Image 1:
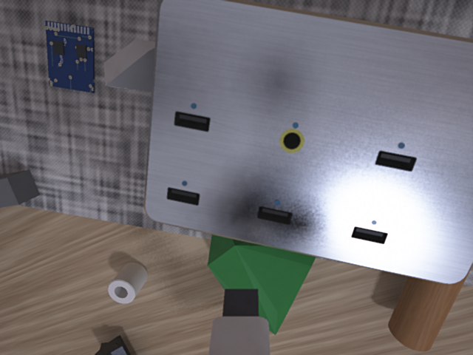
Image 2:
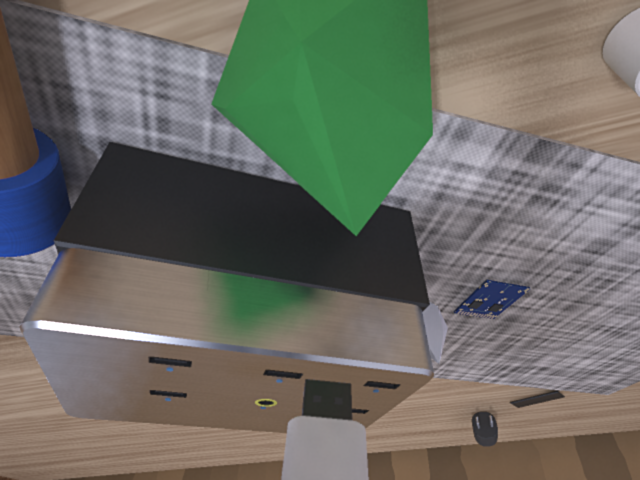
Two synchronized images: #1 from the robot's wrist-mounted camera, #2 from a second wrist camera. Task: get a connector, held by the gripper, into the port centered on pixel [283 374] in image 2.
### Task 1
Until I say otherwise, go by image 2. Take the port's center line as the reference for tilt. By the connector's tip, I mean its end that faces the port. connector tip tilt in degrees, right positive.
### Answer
3
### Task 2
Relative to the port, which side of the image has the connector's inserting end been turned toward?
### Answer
Right
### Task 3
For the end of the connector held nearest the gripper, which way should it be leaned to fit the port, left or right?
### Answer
right
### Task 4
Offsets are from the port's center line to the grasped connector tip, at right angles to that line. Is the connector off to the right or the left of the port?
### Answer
It's off to the right.
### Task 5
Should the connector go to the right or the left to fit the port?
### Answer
It should go to the left.
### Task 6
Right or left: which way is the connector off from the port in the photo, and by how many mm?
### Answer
Right, 12.9 mm
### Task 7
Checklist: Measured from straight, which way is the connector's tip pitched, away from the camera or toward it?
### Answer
The tip is pitched 16° away from the camera.
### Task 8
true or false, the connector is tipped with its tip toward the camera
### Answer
false
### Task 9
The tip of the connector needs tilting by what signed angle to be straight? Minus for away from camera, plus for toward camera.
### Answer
+16°
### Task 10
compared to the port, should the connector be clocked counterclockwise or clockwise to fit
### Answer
clockwise
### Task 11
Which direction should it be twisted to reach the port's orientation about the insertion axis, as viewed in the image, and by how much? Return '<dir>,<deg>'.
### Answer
clockwise,12
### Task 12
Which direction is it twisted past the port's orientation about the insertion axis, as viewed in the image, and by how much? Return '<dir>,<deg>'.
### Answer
counterclockwise,12
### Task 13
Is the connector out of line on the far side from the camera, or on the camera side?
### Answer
On the camera side, 24.0 mm.
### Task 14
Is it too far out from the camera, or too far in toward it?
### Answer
Too far in toward the camera, 24.0 mm.
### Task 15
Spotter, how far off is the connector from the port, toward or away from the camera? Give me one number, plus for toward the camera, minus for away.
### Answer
+24.0 mm
